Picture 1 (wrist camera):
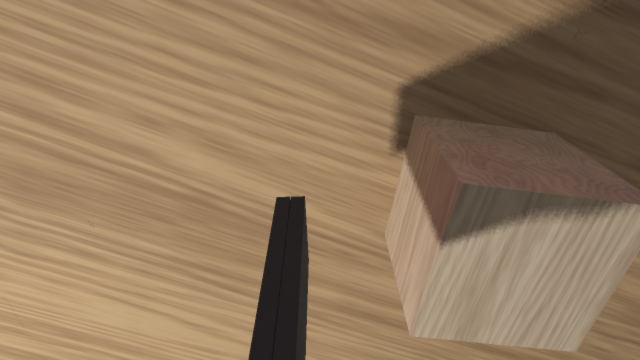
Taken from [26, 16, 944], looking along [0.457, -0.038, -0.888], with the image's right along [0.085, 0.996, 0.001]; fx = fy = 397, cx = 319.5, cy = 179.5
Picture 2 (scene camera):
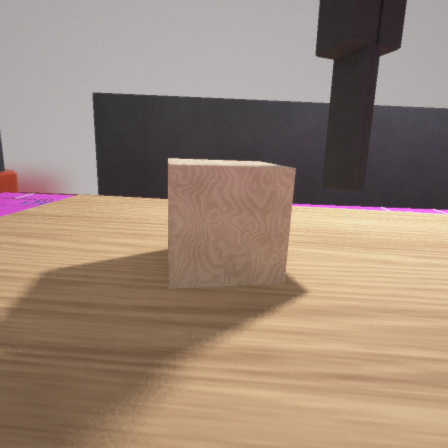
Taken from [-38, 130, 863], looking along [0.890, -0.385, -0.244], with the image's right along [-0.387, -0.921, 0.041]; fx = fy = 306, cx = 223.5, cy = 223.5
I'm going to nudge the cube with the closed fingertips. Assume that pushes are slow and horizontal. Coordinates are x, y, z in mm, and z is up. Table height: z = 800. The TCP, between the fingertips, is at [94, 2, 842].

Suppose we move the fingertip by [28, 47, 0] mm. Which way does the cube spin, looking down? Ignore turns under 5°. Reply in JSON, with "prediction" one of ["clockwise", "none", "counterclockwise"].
{"prediction": "counterclockwise"}
